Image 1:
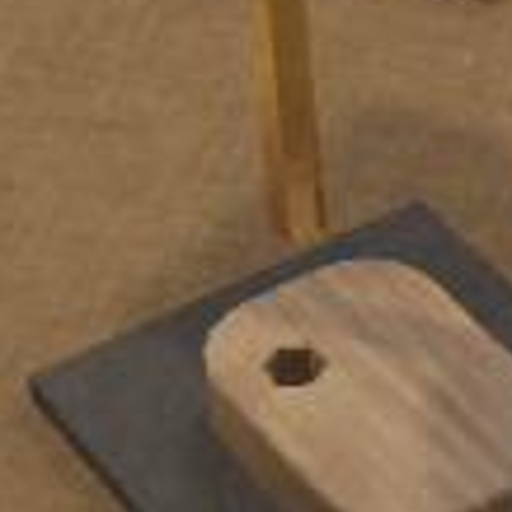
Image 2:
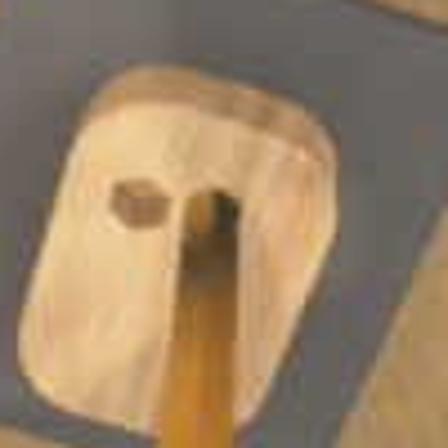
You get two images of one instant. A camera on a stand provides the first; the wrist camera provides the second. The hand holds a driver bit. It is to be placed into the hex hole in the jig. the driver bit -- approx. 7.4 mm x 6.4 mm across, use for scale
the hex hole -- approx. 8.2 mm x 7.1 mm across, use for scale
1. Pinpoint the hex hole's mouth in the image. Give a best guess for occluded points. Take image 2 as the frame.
x=138, y=206
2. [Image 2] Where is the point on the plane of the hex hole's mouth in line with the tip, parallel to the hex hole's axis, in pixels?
x=220, y=159
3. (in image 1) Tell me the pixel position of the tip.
x=298, y=228
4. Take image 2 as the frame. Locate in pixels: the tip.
x=212, y=212
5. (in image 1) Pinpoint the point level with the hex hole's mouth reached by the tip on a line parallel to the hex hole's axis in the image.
x=303, y=301
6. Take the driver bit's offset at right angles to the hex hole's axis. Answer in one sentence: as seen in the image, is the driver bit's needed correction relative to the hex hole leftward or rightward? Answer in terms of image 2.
Its needed correction is leftward.
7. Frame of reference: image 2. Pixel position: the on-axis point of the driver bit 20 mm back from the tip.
x=205, y=299
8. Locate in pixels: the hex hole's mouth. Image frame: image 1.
x=294, y=364
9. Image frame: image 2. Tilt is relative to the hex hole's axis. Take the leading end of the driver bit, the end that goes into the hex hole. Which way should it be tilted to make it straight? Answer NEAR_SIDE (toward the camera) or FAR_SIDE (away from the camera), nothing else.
NEAR_SIDE
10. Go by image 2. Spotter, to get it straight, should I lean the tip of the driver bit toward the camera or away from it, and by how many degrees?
Toward the camera, 4°
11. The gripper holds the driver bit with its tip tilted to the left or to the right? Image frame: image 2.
The tip is tilted to the left.
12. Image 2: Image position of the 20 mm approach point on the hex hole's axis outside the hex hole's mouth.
x=117, y=295
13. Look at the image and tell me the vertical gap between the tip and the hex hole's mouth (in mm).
12.6
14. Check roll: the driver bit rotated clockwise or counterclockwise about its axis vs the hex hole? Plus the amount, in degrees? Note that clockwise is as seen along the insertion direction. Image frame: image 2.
13 degrees counterclockwise
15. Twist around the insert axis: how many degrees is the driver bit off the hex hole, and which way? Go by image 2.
13°, counterclockwise
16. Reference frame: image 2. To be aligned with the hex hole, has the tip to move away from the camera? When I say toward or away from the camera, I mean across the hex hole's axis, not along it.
yes
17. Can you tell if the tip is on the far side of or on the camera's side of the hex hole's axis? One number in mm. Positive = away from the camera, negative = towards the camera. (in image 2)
-8.7
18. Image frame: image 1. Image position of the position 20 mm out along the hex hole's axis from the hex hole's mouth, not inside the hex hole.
x=286, y=248
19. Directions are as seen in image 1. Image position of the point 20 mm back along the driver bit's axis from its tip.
x=286, y=102
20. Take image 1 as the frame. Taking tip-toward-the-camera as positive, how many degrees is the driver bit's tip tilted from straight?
4 degrees
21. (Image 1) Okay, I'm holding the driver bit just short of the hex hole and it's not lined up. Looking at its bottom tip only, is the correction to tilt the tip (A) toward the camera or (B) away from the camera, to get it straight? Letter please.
B
